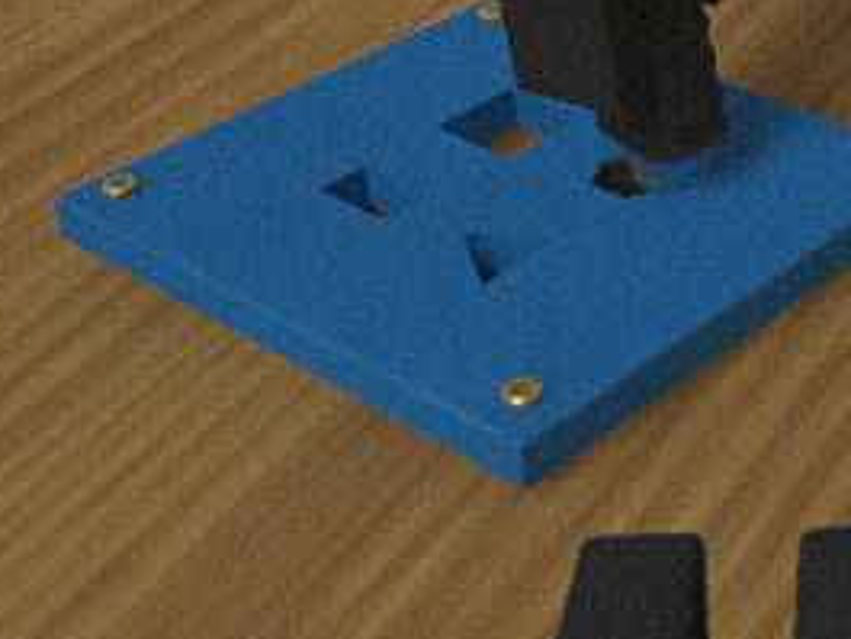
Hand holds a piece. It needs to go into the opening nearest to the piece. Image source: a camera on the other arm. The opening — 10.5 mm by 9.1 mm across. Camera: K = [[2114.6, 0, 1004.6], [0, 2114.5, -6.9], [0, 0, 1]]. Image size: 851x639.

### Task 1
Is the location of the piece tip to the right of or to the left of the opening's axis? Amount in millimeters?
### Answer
Right, 5 mm

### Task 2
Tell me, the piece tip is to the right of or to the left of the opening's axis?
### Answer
Right

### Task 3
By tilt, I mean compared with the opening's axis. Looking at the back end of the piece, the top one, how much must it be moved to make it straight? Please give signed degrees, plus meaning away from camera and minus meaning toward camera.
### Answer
+6°

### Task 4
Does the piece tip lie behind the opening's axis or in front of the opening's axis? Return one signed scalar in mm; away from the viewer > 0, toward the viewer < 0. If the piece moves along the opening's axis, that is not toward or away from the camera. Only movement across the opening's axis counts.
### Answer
-2

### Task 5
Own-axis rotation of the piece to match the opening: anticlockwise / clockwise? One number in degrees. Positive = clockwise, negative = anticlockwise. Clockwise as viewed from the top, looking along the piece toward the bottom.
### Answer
-9

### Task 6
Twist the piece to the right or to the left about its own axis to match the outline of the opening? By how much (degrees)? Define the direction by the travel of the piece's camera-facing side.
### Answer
Right, 9 degrees

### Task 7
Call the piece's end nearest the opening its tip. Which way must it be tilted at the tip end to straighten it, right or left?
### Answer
left

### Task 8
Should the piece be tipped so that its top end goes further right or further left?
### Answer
right

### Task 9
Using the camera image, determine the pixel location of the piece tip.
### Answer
(673, 171)

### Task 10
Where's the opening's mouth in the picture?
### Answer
(635, 174)

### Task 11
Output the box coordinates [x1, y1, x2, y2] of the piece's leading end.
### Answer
[636, 148, 710, 194]

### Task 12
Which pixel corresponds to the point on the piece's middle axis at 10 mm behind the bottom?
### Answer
(658, 104)

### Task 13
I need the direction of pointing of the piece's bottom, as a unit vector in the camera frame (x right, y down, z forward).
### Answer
[0.09, 0.83, 0.55]

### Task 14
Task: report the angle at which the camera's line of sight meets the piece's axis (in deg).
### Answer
54 degrees

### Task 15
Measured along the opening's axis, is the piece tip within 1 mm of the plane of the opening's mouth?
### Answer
Yes

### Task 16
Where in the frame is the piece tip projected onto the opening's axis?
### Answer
(635, 167)

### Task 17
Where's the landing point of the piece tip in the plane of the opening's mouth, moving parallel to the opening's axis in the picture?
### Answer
(674, 177)
